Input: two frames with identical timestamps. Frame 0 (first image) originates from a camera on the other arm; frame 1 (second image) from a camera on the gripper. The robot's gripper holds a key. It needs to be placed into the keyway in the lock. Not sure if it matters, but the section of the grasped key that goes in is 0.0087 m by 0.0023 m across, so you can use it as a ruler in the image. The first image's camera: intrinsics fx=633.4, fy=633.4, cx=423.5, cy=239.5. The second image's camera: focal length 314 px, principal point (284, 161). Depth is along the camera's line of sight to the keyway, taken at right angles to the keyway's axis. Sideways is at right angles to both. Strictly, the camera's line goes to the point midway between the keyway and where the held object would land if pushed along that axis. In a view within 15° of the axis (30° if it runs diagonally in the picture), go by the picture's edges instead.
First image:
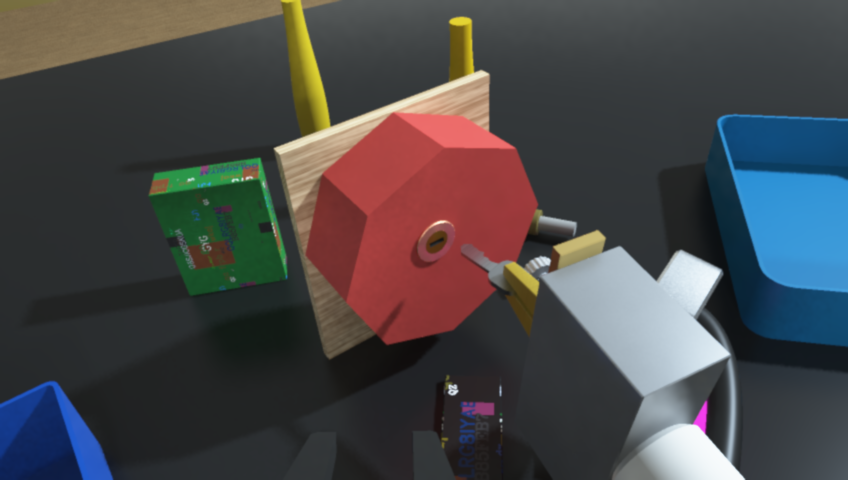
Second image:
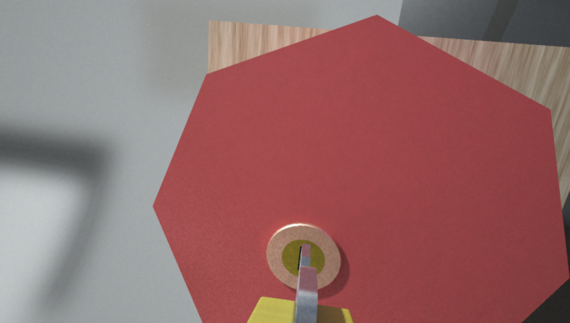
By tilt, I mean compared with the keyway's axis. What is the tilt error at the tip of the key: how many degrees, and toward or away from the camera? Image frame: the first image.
10° toward the camera
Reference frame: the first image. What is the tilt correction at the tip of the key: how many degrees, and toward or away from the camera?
10° away from the camera
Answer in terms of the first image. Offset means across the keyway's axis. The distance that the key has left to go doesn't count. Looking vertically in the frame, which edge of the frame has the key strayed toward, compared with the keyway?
The top edge
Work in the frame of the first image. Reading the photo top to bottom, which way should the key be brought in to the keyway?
Toward the bottom
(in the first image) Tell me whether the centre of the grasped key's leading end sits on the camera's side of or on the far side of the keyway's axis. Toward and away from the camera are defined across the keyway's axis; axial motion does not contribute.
Far side
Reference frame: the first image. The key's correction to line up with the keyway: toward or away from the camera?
Toward
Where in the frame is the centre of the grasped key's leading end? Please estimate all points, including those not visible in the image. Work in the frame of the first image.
(462, 246)
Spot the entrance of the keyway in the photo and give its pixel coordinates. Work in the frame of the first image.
(436, 242)
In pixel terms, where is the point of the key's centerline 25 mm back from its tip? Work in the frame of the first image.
(497, 270)
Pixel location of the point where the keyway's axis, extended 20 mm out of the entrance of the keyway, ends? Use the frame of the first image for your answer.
(459, 261)
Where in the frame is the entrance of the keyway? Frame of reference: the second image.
(303, 259)
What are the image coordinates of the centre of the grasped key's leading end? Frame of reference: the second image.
(304, 254)
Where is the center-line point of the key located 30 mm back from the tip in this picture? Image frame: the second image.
(302, 315)
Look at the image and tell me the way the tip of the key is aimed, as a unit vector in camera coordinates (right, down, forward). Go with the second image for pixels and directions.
[0.08, -0.12, 0.99]
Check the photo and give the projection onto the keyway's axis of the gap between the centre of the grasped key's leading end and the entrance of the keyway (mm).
10.9 mm
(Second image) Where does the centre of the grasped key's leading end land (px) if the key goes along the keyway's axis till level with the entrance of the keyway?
(308, 235)
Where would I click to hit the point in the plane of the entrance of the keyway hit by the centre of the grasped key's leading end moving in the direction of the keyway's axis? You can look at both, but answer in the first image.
(450, 236)
